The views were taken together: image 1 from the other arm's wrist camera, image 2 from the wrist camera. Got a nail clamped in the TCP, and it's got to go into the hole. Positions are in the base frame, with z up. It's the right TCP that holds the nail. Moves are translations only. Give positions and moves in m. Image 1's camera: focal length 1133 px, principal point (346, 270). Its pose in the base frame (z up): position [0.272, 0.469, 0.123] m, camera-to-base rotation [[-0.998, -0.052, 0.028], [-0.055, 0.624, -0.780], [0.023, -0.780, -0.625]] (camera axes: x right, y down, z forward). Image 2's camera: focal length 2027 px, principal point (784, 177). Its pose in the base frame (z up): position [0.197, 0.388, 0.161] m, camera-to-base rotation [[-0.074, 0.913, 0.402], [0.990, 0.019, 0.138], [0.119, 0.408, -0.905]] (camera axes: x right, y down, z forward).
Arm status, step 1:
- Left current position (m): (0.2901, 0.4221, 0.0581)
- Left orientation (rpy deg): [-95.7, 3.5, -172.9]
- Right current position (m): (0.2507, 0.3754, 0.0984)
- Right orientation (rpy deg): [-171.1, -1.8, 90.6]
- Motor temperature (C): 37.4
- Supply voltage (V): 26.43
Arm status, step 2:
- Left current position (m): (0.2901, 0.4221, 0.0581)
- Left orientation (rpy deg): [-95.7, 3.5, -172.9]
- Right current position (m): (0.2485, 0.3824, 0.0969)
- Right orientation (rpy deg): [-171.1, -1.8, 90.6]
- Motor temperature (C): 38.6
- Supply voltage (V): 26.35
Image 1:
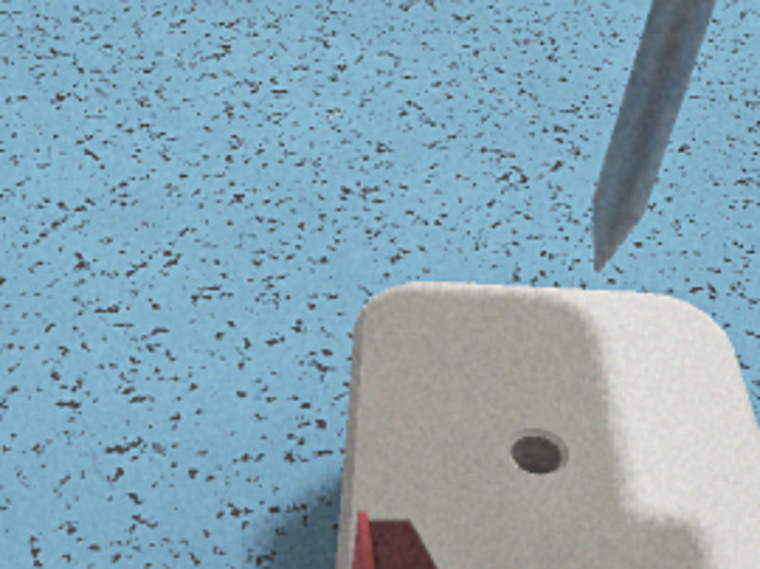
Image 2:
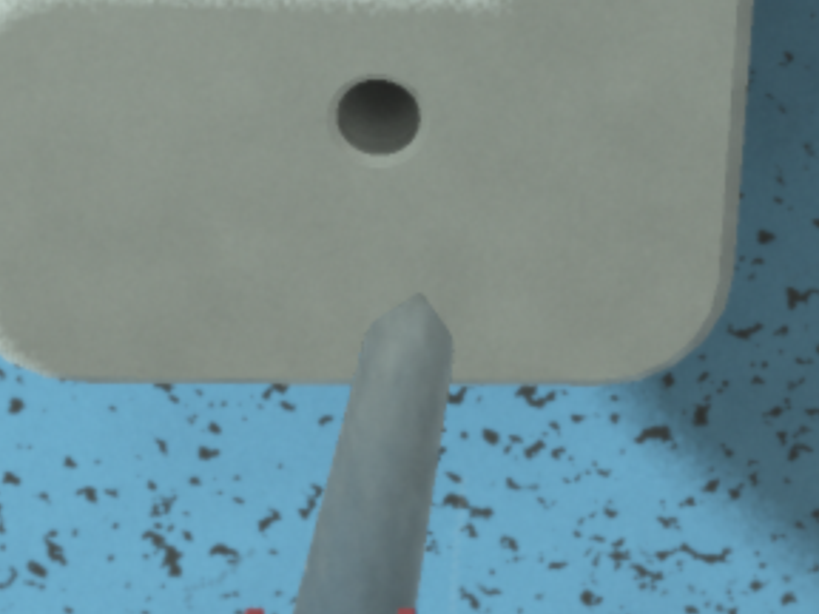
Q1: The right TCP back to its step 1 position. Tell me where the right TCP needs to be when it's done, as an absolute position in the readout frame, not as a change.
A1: (0.2507, 0.3754, 0.0984)

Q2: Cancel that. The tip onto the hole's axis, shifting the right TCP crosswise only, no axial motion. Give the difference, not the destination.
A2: (0.0015, -0.0041, 0.0000)

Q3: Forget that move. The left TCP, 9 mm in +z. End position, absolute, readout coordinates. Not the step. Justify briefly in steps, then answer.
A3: Now at (0.2901, 0.4221, 0.0581)
Move by (0.0000, 0.0000, 0.0090)
x: 0.2901 + 0.0000 = 0.2901
y: 0.4221 + 0.0000 = 0.4221
z: 0.0581 + 0.0090 = 0.0671
=> (0.2901, 0.4221, 0.0671)
